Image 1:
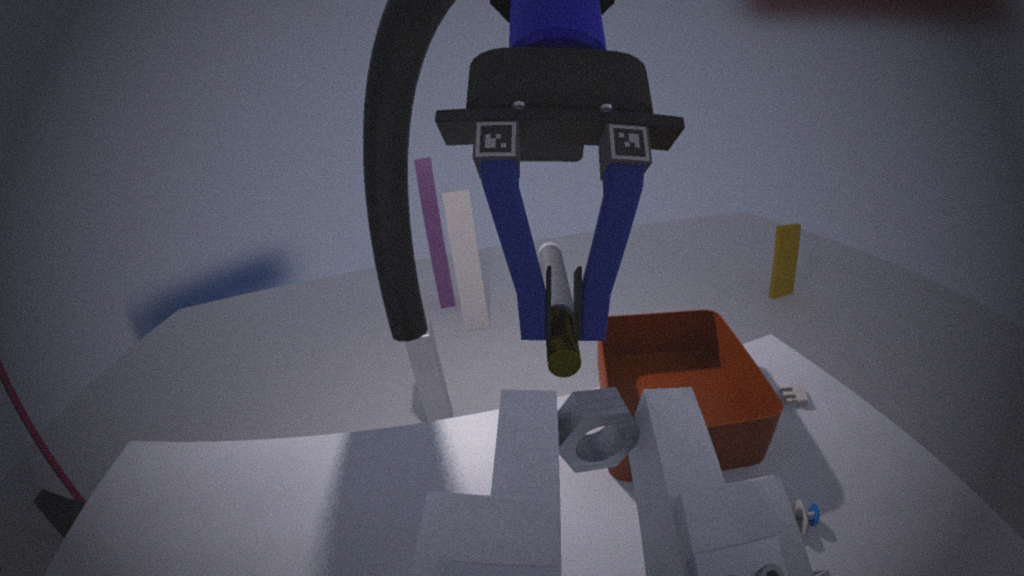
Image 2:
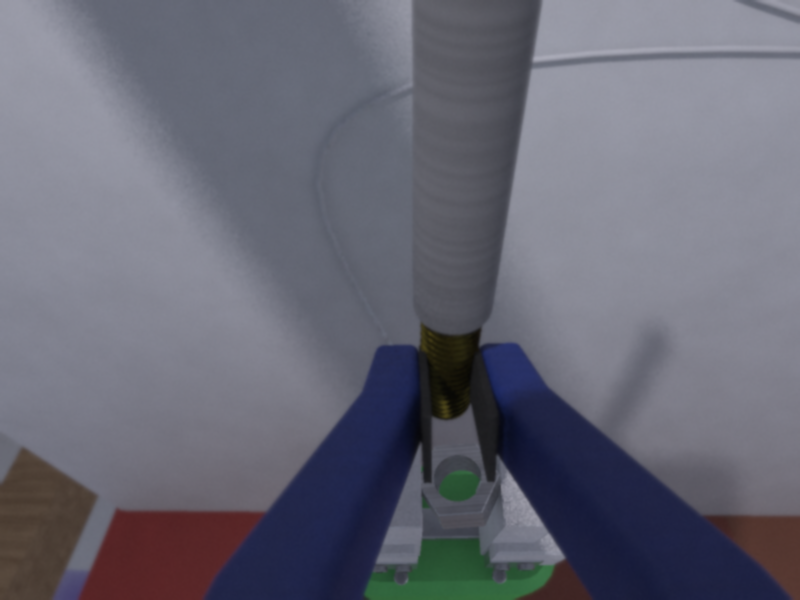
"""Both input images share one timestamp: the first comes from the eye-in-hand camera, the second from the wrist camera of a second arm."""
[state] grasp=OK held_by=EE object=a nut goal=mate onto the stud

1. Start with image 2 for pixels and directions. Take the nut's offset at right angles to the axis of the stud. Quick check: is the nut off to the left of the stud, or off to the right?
It's off to the right.
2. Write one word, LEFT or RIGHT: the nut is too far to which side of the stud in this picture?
RIGHT
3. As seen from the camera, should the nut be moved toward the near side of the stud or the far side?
far
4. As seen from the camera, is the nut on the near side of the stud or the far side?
near
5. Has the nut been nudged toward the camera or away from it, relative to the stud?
Toward it
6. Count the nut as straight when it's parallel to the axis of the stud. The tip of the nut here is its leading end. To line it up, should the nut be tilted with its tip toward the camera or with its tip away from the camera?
Tilt it 2° with its tip away from the camera.
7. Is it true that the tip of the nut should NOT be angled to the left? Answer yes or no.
yes
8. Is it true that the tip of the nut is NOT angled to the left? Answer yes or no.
no
